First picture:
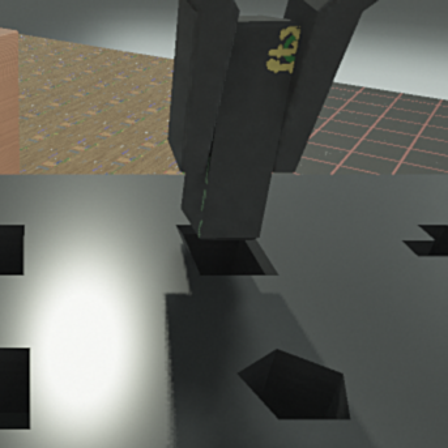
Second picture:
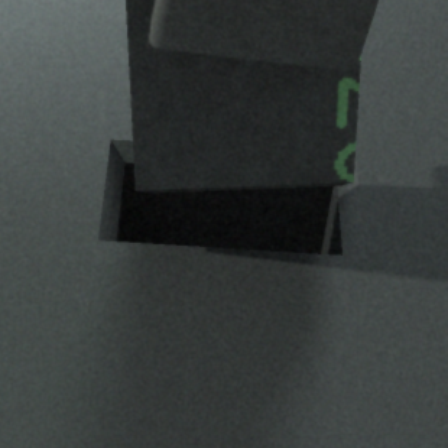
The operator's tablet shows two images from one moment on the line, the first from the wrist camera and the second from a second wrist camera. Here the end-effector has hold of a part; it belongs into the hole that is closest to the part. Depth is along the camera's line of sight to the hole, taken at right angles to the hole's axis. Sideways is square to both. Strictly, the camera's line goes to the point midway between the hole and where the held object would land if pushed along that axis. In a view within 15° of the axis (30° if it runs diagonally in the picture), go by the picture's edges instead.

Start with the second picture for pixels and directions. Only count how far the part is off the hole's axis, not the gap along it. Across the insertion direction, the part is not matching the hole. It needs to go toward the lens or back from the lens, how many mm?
Back from the lens, 2.2 mm.
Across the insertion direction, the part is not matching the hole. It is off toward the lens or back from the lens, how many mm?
Toward the lens, 2.2 mm.
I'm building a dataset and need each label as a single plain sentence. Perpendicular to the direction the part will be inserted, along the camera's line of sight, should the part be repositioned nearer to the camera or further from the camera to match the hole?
It should be repositioned further from the camera.
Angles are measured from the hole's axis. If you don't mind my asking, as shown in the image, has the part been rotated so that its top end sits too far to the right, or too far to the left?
Its top end sits 6.4° too far to the left.
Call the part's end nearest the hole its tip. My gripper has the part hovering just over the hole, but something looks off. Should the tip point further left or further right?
Further left.
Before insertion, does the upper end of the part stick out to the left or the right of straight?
left
